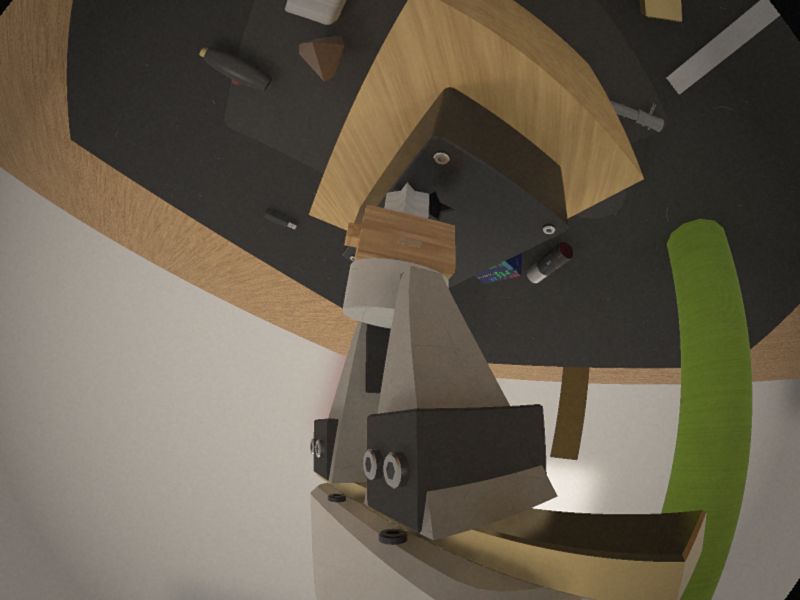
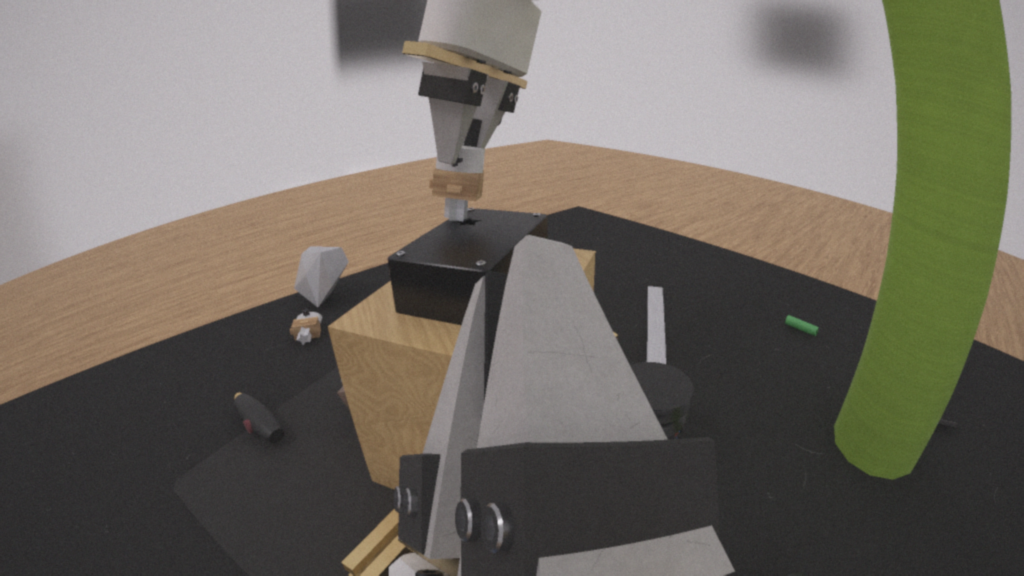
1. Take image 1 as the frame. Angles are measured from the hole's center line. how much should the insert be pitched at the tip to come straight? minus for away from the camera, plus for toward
+3°

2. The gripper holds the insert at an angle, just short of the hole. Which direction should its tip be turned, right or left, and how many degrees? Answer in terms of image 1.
Right, 8 degrees

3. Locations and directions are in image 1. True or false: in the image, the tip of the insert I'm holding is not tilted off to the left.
False

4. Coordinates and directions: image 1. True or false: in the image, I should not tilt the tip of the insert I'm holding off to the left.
True

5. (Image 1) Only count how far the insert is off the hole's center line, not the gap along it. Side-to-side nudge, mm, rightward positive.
7.3 mm

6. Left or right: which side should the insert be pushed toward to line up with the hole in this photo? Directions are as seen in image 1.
right

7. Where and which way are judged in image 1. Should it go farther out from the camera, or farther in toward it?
Farther out from the camera, 3.4 mm.

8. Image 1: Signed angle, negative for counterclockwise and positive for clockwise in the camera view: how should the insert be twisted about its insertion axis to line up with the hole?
12°

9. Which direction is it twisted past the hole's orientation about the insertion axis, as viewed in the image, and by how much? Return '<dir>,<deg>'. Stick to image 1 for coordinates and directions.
counterclockwise,12
